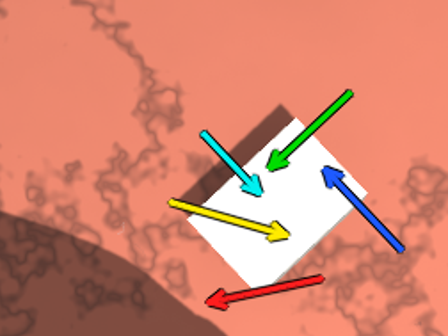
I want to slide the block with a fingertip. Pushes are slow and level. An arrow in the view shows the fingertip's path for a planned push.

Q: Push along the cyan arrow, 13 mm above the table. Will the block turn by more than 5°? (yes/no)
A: no
